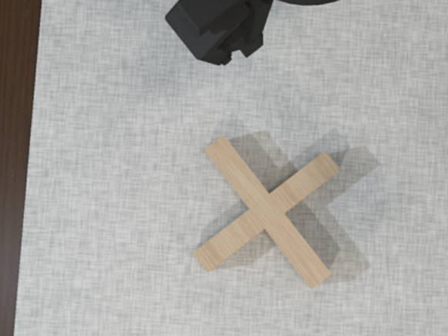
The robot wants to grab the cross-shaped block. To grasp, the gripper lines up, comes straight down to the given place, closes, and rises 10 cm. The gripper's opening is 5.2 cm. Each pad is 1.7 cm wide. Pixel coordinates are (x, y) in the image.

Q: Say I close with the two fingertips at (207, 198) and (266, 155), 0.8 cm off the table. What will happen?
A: It's held firmly, and lifts cleanly.
